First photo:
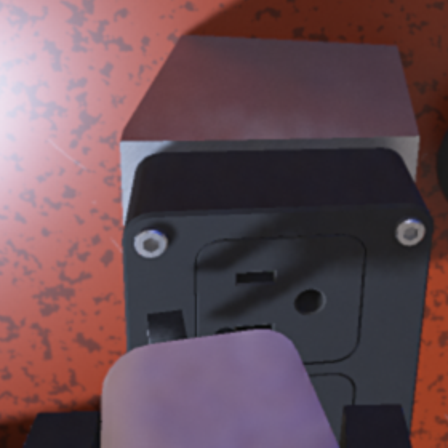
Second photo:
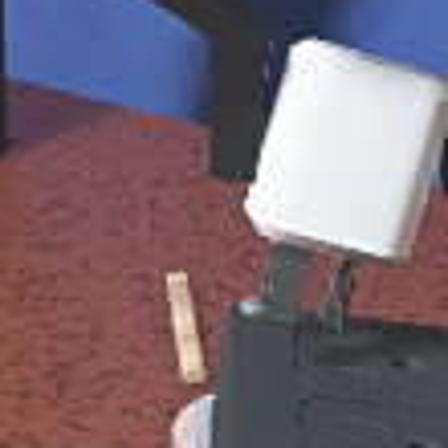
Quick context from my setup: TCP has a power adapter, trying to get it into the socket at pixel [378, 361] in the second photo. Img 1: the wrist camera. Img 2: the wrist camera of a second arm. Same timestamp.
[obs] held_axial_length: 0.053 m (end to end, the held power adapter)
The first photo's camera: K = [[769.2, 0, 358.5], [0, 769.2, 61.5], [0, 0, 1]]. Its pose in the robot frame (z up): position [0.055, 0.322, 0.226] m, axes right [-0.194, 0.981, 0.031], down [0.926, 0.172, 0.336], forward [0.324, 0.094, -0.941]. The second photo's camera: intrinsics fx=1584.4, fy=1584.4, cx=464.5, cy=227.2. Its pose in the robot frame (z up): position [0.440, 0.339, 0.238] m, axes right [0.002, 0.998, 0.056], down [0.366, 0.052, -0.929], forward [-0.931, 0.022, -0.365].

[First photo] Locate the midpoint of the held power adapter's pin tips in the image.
(193, 342)

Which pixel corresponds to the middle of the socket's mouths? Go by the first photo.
(280, 303)

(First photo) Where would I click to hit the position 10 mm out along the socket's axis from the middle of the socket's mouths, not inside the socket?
(285, 337)

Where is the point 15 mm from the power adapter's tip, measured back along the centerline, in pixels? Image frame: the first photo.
(202, 387)

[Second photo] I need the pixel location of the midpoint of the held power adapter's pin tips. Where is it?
(300, 321)

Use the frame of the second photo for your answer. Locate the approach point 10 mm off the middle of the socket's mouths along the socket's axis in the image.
(387, 316)

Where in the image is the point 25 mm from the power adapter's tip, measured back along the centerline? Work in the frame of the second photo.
(335, 201)

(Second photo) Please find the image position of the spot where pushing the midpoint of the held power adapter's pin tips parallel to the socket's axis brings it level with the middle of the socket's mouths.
(293, 355)

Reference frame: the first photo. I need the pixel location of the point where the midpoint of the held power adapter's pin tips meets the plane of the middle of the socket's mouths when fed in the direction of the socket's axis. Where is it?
(193, 317)

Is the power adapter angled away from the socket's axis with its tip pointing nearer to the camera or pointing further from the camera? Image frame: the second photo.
nearer

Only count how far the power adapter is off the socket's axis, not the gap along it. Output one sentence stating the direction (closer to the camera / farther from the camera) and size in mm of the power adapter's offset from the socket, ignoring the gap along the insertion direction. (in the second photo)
The power adapter is 4.3 mm closer to the camera.

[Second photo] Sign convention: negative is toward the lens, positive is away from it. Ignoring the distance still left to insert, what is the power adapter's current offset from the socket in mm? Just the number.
-4.3

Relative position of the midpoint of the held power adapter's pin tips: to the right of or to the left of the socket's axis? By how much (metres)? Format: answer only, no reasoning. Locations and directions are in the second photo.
left, 0.0167 m

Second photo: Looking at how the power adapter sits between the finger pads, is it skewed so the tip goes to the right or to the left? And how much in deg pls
left, 11 degrees

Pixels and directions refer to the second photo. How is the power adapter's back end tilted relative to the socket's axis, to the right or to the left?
right

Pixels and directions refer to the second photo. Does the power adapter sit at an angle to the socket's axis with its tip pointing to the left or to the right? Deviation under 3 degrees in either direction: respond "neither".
left
